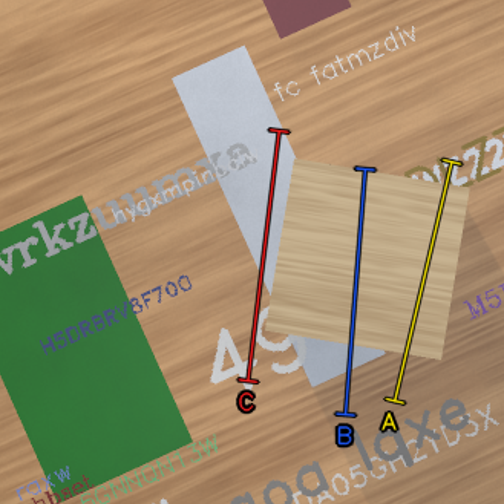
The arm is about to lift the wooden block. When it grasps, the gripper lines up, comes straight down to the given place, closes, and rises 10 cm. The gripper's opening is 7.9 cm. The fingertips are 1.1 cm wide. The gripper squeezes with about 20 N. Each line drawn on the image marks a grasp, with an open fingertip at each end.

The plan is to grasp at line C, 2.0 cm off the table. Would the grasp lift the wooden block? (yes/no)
no
